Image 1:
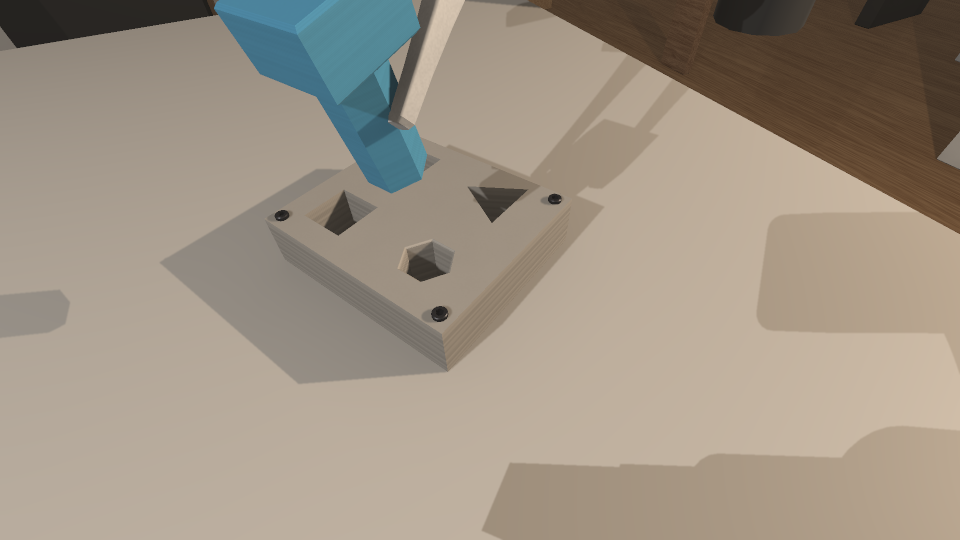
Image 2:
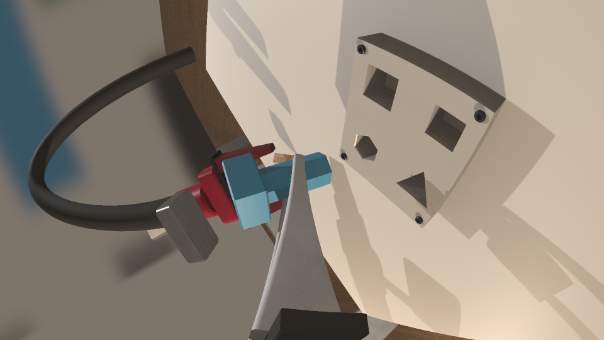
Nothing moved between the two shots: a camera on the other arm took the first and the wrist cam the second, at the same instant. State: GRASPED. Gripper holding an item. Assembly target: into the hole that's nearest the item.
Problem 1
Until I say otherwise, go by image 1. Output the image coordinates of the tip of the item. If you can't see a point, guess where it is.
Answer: [397, 168]
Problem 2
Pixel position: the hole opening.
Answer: [426, 259]
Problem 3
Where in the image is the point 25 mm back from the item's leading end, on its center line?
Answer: [366, 105]
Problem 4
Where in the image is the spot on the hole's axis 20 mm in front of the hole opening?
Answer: [419, 219]
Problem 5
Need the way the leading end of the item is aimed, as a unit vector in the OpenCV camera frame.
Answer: [0.19, 0.50, 0.85]
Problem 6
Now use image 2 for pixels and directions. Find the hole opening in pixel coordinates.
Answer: [365, 148]
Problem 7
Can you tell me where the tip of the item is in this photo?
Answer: [324, 167]
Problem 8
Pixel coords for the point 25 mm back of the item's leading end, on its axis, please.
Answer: [286, 179]
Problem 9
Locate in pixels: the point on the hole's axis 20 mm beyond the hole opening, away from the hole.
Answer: [345, 160]
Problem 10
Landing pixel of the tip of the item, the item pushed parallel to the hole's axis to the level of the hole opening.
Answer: [366, 141]
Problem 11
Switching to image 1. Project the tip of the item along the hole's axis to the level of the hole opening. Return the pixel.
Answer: [414, 253]
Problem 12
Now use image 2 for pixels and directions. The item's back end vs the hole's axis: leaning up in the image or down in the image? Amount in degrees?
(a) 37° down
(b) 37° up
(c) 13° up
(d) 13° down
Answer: c
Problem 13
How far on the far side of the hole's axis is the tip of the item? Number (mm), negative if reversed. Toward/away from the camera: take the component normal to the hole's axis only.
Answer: -5
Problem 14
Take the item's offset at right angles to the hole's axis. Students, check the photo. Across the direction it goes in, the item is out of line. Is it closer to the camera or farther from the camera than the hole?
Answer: Closer
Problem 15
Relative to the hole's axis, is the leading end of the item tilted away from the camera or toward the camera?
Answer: toward
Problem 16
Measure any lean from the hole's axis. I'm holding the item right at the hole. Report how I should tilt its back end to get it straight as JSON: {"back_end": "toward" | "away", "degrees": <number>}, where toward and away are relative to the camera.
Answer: {"back_end": "toward", "degrees": 8}
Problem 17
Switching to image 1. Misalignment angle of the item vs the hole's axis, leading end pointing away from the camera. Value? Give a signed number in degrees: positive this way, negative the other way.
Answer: 10
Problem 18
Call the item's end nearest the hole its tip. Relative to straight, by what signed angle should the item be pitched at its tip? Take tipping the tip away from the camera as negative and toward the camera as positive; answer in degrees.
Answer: +10°
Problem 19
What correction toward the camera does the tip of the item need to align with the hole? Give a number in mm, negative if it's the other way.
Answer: 4
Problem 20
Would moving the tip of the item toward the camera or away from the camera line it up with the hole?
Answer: toward
